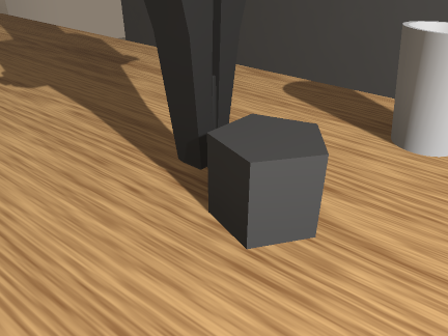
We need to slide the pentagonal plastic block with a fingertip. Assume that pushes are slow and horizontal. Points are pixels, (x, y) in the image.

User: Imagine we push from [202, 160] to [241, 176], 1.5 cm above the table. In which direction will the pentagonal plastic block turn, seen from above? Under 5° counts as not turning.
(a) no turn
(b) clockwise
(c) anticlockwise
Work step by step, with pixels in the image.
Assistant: In the image, it goes mostly right.
The center of mass is at [268, 177]. Projected to the push's height, it's at [267, 188].
The push's line passes through the center of mass.
Pushing right, through the center of mass, slides it with almost no turn.
Answer: a
